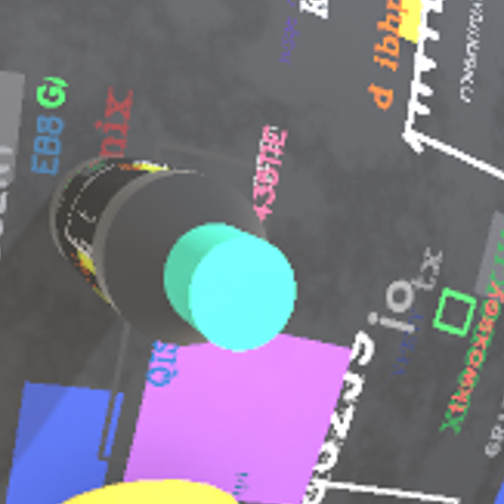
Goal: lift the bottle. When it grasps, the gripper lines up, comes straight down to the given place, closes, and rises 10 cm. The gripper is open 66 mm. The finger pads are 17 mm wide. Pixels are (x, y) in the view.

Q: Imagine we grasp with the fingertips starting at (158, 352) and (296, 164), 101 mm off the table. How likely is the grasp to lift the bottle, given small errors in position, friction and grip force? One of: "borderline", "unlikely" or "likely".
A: likely
